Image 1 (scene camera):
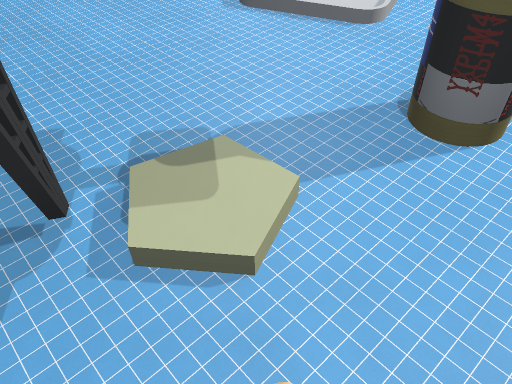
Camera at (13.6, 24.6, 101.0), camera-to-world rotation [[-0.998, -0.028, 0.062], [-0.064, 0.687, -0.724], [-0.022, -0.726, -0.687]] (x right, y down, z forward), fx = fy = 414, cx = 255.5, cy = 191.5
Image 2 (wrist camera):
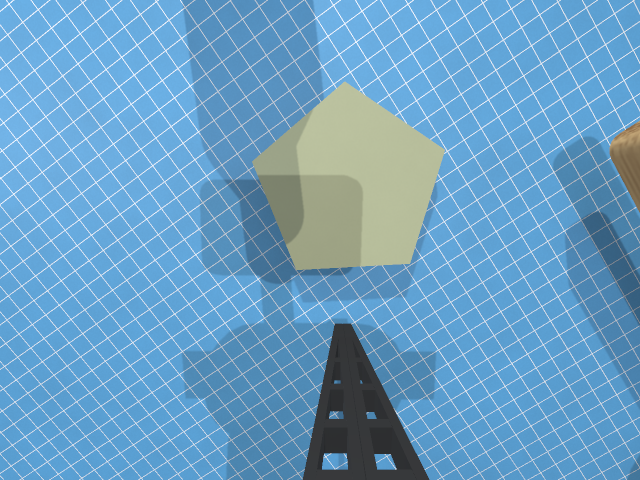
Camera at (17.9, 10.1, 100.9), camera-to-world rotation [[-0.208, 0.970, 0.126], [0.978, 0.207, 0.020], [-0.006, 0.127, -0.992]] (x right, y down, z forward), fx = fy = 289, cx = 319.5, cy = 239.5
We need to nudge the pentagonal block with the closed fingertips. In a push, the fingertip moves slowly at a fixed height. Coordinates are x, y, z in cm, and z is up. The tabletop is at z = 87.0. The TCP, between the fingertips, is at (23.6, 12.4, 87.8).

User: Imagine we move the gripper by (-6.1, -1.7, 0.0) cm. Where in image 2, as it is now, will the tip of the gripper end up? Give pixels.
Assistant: (336, 198)

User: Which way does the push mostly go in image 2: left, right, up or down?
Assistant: up

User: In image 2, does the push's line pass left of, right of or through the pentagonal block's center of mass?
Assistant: Left of it

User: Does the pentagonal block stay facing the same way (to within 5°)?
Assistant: No.
